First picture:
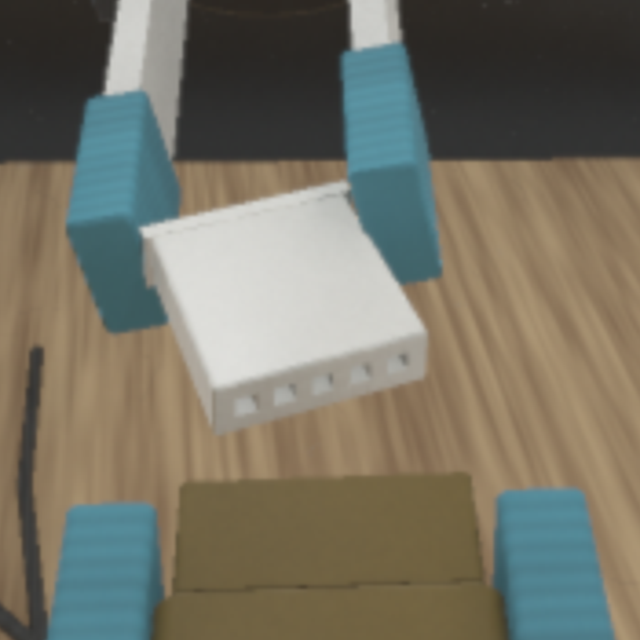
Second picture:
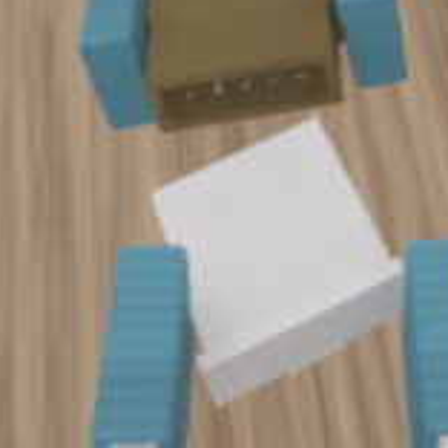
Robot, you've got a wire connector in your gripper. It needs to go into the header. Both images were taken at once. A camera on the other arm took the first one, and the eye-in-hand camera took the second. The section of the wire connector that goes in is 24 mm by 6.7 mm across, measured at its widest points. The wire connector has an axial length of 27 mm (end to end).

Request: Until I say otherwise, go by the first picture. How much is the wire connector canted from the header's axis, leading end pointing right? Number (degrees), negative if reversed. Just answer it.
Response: 19
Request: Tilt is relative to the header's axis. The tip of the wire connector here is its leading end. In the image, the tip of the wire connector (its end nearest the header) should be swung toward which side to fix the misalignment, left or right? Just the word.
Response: left
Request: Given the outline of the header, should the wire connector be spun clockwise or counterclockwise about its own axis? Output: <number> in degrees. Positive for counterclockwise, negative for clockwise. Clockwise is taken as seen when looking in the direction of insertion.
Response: -1
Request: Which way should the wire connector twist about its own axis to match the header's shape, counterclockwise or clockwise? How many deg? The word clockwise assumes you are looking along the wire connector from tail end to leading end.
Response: 1° clockwise
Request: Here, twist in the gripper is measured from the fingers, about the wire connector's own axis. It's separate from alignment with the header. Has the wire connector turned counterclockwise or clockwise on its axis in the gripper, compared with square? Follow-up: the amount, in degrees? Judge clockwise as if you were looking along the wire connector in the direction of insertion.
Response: 13° counterclockwise
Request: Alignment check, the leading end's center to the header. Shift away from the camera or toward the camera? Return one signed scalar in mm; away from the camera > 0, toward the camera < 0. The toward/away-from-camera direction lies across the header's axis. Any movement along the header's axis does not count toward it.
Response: 1.9
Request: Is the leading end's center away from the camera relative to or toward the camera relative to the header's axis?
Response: Toward
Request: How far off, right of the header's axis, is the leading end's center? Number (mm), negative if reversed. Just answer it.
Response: 0.0
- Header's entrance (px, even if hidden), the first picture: (326, 516)
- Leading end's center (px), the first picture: (323, 384)
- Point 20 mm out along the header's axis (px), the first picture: (322, 363)
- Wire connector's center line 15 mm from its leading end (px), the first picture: (277, 292)
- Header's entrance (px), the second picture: (245, 93)
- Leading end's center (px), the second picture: (240, 169)
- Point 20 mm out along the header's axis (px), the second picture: (243, 208)
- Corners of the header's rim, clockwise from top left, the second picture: (157, 90), (322, 62), (331, 96), (170, 123)
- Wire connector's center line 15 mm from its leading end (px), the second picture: (277, 256)
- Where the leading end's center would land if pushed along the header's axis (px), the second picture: (242, 84)
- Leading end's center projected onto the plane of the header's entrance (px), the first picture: (326, 502)
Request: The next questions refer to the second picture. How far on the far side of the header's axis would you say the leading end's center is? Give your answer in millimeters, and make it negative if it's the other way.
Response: -1.8
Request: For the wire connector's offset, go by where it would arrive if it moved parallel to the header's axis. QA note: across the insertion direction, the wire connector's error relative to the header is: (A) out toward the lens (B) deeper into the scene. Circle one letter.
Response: A
